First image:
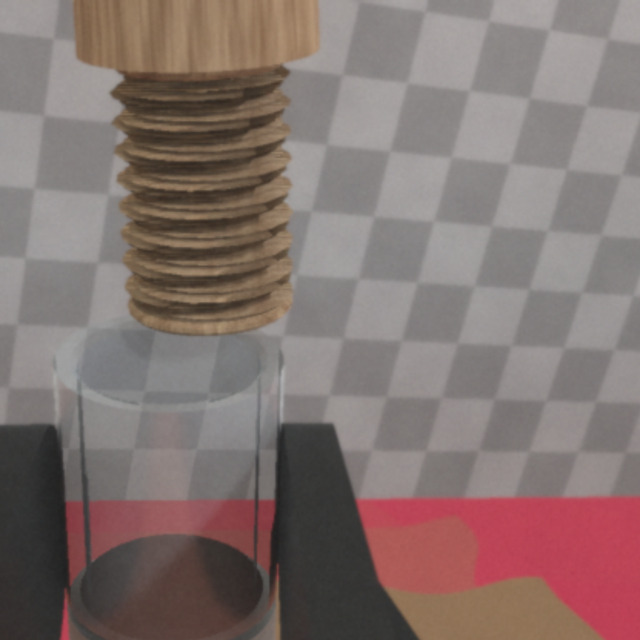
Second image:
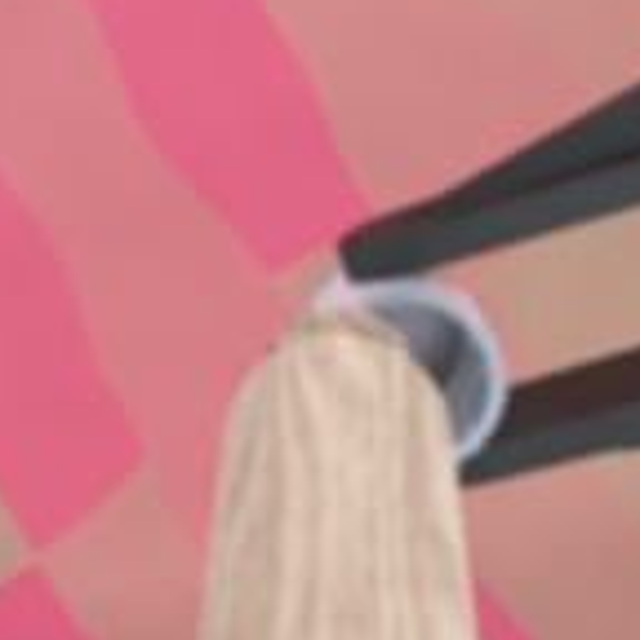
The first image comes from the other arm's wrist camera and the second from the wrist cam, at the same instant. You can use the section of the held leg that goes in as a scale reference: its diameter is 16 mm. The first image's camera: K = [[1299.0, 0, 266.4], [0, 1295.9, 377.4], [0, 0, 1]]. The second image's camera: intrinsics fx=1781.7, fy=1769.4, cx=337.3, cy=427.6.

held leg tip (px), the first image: (210, 307)
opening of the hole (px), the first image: (169, 357)
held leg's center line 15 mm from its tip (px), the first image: (203, 150)
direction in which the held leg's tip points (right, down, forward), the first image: [0.03, 0.92, 0.40]
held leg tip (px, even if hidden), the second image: (337, 376)
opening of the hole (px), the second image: (409, 382)
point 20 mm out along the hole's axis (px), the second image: (425, 425)
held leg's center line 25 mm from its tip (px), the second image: (337, 447)
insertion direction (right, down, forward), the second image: [-0.04, -0.23, 0.97]
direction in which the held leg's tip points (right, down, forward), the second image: [0.00, -0.29, 0.96]
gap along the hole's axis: 1.9 mm
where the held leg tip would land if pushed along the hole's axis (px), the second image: (337, 372)
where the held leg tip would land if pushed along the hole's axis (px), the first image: (210, 326)

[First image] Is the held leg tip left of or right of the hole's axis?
right

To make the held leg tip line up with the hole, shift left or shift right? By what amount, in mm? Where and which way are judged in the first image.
3.8 mm left

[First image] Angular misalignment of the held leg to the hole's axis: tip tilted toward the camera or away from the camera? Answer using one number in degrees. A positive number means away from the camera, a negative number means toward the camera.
-3

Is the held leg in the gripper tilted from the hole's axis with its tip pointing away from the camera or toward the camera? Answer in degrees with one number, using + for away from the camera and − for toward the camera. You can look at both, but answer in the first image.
-3

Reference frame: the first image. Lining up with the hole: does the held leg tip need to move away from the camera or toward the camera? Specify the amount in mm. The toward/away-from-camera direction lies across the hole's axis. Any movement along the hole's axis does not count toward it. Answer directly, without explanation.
6.9 mm toward

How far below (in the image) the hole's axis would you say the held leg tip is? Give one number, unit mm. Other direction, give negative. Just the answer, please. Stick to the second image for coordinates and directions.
-1.2

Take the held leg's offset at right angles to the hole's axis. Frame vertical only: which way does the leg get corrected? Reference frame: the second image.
Toward the bottom
